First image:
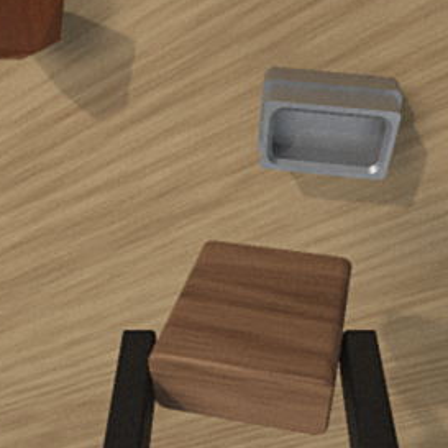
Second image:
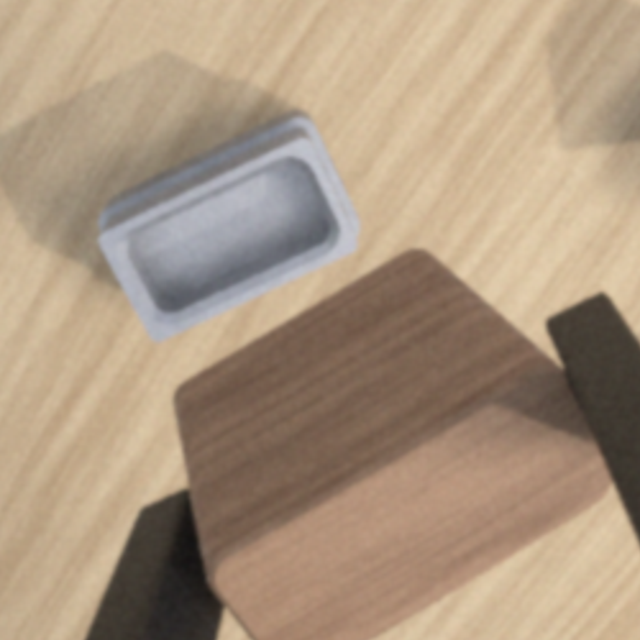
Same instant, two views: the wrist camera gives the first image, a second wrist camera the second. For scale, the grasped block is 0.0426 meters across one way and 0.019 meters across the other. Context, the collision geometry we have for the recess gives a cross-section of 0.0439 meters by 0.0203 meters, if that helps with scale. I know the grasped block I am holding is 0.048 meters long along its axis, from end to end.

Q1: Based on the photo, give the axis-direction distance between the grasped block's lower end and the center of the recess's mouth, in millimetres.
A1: 88.0
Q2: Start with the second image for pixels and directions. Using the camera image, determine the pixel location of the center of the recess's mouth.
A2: [227, 242]
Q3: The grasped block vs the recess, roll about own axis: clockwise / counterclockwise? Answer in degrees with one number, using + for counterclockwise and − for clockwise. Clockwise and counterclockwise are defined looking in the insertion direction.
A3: 3
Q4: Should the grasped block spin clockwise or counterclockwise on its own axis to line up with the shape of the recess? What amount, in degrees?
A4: 3 degrees clockwise
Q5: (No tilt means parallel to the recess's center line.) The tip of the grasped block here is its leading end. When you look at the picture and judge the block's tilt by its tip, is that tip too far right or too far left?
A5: The tip is too far left.
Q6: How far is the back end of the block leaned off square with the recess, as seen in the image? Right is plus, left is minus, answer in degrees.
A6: 8°
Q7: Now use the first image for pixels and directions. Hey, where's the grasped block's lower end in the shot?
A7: [275, 274]
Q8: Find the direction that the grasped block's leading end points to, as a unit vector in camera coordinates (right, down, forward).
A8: [0.22, -0.68, 0.70]
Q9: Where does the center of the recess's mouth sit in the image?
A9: [327, 141]
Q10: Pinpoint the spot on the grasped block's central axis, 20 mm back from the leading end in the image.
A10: [261, 318]
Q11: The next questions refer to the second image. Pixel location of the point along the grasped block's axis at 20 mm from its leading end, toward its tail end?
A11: [357, 423]
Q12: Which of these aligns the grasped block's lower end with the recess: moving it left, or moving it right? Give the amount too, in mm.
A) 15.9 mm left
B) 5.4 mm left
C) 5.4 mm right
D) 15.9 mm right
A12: A
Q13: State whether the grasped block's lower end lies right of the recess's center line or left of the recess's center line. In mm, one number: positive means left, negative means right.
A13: -15.9
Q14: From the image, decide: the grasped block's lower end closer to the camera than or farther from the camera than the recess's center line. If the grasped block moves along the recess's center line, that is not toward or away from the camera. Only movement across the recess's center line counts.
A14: Closer
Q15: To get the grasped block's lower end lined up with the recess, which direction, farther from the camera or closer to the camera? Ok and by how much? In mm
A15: 5.4 mm farther
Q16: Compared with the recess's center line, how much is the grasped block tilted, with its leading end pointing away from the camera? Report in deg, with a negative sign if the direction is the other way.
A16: 1
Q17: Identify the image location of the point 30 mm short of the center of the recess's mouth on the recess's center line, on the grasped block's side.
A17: [224, 284]
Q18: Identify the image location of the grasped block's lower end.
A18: [325, 368]
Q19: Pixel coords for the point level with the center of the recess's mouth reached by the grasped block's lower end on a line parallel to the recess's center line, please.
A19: [298, 215]
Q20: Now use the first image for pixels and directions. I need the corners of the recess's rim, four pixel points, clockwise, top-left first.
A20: [275, 111], [388, 122], [376, 170], [270, 160]
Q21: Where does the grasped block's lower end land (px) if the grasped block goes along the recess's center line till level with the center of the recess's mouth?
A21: [285, 134]
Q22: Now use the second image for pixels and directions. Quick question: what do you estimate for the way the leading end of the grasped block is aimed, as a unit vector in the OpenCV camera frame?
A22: [-0.25, -0.28, 0.93]
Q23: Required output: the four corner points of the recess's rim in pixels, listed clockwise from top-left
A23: [119, 244], [298, 159], [336, 240], [161, 322]
